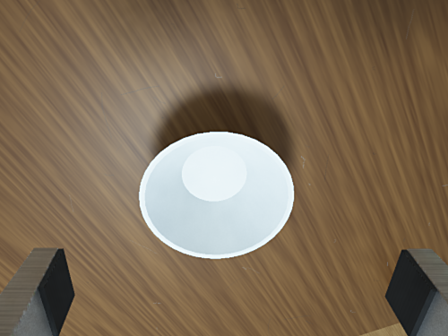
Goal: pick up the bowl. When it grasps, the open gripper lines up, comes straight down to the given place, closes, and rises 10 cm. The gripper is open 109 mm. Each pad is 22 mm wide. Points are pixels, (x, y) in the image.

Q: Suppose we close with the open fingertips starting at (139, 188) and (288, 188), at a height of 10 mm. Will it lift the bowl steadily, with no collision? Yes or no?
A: Yes
